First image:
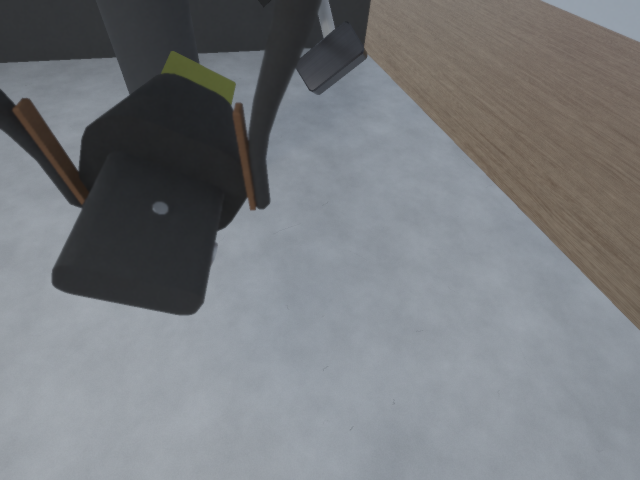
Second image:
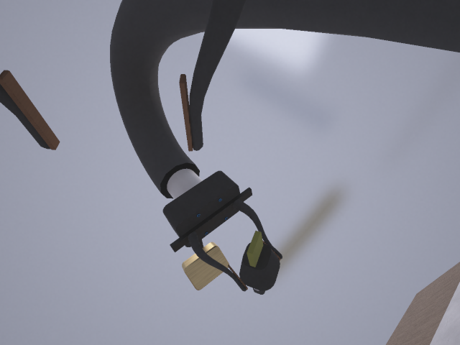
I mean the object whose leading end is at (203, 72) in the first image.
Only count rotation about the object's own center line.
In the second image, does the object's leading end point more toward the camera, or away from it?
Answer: Toward
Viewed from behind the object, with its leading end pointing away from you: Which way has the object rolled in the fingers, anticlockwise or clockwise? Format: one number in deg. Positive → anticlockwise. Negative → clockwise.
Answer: -29.4
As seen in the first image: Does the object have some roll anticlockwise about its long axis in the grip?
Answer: No
